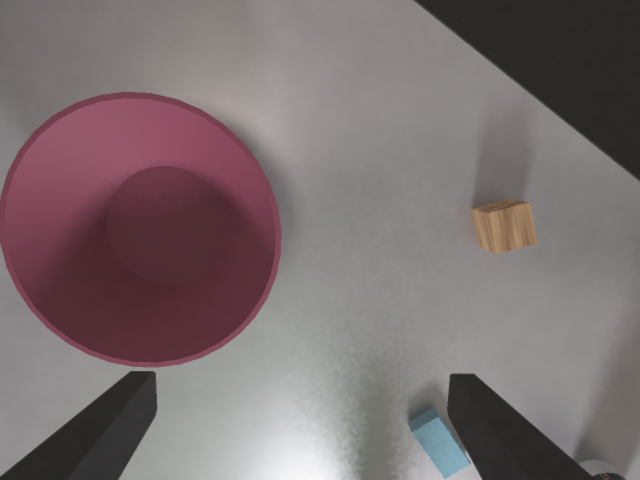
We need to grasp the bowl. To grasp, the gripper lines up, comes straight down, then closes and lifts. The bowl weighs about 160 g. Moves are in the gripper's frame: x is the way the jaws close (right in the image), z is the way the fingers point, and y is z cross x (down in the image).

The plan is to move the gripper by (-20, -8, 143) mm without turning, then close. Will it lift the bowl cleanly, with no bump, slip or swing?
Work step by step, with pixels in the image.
Open fingertips: (203, 260) and (344, 263)
Their height above the table: 40 mm
Way in: clear.
The fingers overlap it by 11 mm from their tips.
Width at the pads: 13 mm
Once gripped, the pads press on it about 20° from head-on.
Weight: about 160 g
Center of mass: (159, 230), 77 mm horizontally from the middle of where it's gripped
That's more twist than the pads can resist.
Answer: No

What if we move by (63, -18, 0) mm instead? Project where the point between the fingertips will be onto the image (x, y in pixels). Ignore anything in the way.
(513, 336)

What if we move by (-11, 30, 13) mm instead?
(271, 452)
